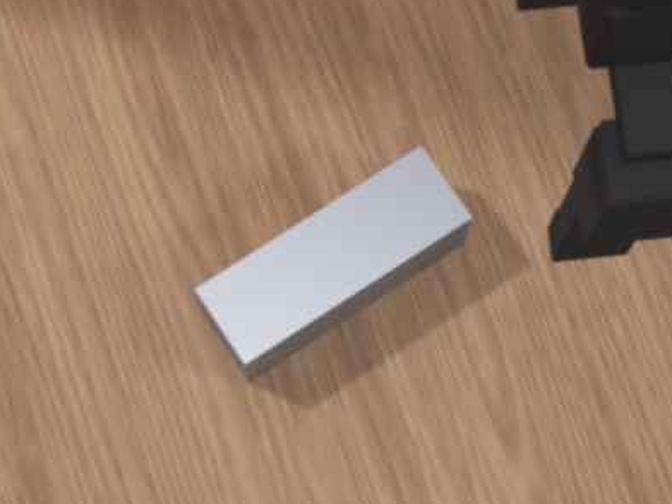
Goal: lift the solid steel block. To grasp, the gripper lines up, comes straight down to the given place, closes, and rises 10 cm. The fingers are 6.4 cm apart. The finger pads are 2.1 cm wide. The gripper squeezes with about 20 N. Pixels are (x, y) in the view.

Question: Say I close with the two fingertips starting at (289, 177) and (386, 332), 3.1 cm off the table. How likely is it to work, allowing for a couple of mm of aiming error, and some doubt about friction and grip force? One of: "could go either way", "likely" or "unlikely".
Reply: could go either way
